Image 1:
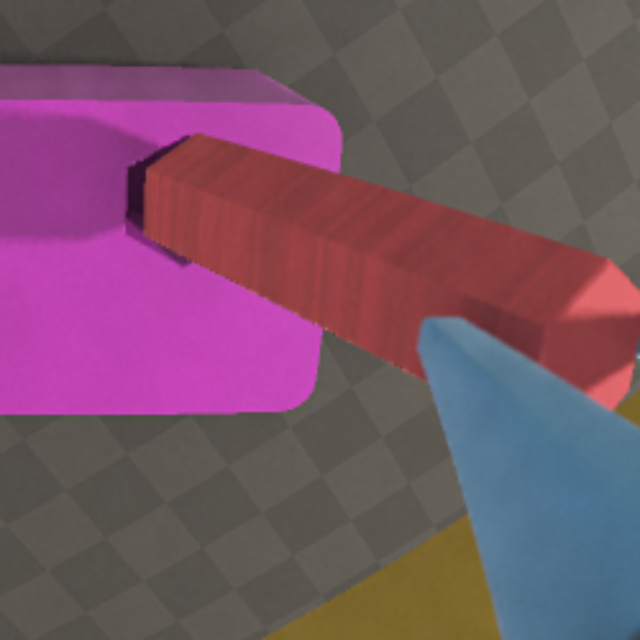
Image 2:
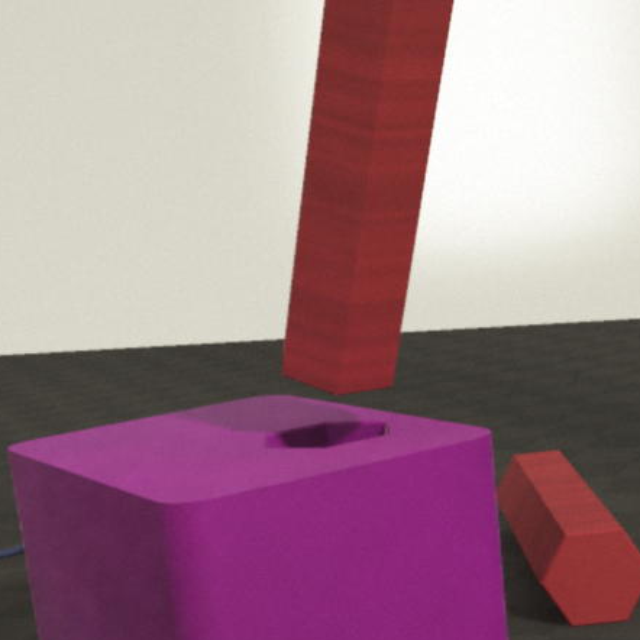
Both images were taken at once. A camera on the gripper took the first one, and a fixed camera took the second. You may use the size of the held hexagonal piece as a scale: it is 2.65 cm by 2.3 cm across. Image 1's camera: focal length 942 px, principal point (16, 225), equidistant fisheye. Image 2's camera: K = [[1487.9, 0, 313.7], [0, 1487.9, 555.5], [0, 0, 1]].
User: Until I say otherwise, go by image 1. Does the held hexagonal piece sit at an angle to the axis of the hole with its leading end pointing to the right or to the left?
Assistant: Left
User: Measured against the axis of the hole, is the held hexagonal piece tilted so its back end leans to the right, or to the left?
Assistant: Right
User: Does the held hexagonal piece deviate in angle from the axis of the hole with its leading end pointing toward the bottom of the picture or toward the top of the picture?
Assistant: Down
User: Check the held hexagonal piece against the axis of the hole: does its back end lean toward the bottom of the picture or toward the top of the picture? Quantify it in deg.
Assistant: Up, 2°
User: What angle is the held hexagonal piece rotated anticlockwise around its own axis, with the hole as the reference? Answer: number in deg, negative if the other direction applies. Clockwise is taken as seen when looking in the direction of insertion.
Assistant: 0
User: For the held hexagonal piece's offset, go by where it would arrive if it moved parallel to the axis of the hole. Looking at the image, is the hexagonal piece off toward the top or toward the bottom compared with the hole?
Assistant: It's off toward the top of the image.
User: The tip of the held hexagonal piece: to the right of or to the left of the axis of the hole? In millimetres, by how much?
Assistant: Left, 0.8 mm
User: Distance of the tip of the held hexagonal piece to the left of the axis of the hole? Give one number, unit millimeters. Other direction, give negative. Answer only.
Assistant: +0.8
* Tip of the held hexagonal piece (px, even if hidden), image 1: (193, 197)
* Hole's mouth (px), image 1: (185, 202)
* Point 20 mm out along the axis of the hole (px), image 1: (201, 229)
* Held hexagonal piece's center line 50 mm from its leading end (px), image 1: (358, 263)
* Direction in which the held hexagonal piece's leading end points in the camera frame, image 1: [-0.36, -0.23, 0.90]
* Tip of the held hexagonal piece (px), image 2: (336, 368)
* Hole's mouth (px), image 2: (326, 434)
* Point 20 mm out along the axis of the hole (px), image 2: (315, 339)
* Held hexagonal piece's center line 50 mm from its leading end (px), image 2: (369, 134)
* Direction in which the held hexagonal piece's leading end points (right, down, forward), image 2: [-0.12, 0.84, 0.54]
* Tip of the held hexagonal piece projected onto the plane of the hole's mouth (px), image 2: (343, 429)
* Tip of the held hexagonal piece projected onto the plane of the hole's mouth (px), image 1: (182, 181)
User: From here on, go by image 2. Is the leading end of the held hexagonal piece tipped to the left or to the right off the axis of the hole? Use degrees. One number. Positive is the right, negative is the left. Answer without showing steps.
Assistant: -13
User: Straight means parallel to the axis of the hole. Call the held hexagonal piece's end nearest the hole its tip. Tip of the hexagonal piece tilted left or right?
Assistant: Left
